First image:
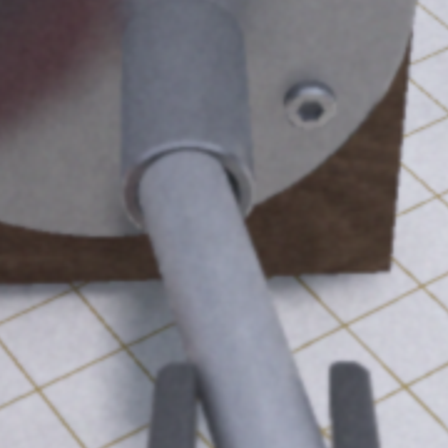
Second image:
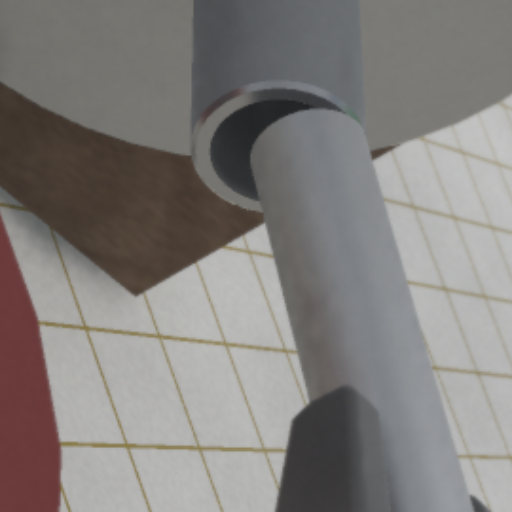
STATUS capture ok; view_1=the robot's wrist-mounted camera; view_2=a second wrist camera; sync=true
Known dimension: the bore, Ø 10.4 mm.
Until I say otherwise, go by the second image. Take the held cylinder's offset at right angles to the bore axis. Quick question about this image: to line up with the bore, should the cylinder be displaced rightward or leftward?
It should be displaced leftward.

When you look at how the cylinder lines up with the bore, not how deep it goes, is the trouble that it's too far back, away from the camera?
No

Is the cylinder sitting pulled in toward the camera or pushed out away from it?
Pulled in toward the camera, 2.3 mm.

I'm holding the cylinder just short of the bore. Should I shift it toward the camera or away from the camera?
I should shift it away from the camera.

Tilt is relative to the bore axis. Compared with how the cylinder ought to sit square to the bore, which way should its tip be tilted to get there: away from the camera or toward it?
Away from the camera

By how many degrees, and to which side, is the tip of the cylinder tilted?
10° to the left
